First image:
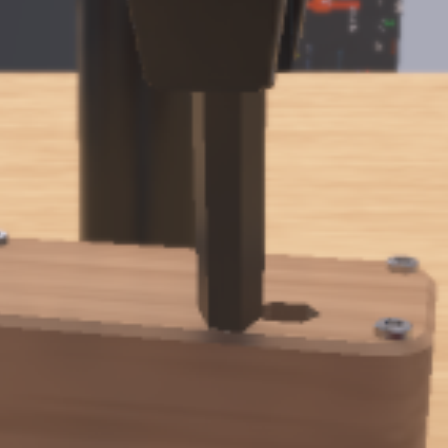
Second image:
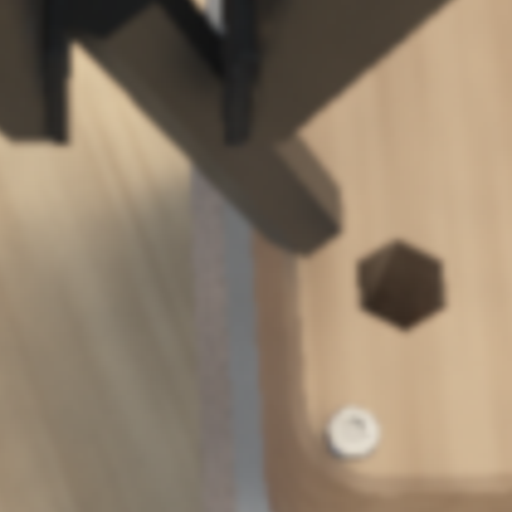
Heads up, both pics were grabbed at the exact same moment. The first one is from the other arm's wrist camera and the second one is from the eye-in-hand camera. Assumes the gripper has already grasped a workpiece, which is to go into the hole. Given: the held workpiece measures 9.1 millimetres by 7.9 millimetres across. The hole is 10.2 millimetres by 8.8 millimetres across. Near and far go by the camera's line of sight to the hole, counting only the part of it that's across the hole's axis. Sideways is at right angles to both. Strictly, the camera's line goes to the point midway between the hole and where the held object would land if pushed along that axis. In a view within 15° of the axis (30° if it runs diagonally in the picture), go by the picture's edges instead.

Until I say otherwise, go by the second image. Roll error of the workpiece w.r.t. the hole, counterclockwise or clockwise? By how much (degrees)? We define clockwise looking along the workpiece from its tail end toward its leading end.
Clockwise, 1°
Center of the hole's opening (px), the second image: (401, 284)
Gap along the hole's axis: 2.6 mm
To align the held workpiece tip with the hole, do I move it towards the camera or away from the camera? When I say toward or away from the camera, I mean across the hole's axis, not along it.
Towards
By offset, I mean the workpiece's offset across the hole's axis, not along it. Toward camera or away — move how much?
2.6 mm toward the camera.
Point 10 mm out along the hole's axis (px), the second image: (417, 248)
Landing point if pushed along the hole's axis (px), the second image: (301, 225)
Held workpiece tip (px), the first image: (230, 311)
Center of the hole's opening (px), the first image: (286, 312)
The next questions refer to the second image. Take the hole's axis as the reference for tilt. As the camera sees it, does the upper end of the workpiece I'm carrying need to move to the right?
Yes
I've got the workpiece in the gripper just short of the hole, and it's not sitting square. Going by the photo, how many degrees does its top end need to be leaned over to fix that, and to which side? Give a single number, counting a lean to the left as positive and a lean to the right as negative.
-19°
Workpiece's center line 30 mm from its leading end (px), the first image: (228, 122)
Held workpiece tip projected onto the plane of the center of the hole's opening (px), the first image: (230, 330)
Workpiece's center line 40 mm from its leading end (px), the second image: (164, 53)
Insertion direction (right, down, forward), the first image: [0.00, 0.95, 0.31]
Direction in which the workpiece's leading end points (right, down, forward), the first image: [0.06, 0.77, 0.64]
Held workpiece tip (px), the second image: (304, 216)
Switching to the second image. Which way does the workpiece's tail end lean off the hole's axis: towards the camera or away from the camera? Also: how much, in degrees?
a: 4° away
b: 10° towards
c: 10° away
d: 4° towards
b
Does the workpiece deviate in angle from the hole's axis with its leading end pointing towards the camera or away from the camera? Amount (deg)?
Away, 10°
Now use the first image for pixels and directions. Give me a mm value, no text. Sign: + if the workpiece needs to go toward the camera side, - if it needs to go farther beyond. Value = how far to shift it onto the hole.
-8.6
